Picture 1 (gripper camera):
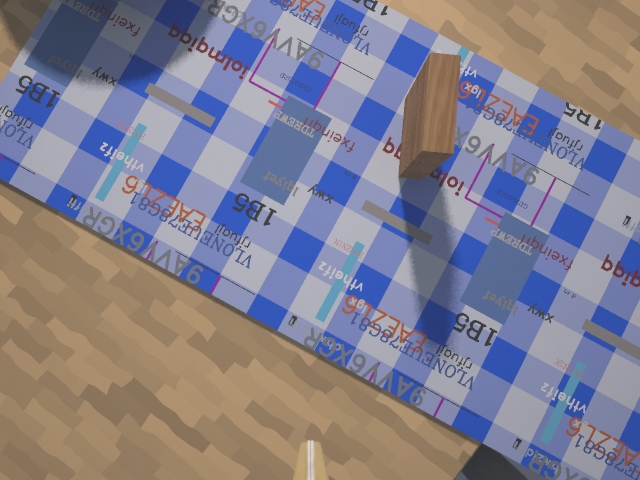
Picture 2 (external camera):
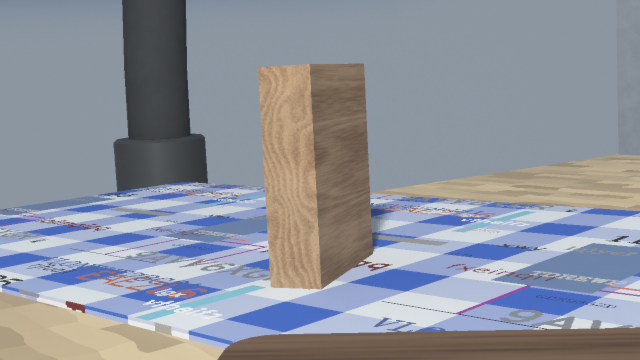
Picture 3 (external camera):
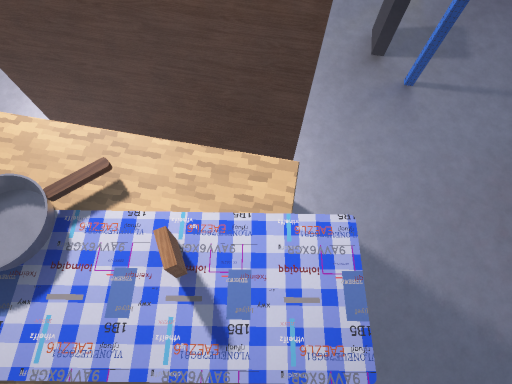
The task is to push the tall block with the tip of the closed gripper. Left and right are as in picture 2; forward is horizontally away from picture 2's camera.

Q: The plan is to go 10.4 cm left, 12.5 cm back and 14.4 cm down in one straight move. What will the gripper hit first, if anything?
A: The tall block
